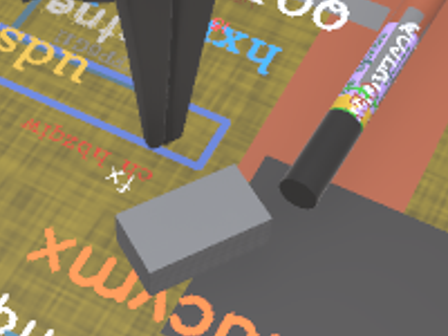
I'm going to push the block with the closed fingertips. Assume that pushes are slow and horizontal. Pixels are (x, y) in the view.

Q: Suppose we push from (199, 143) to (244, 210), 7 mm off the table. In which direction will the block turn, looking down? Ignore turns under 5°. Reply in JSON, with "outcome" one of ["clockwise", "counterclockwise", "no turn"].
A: {"outcome": "clockwise"}
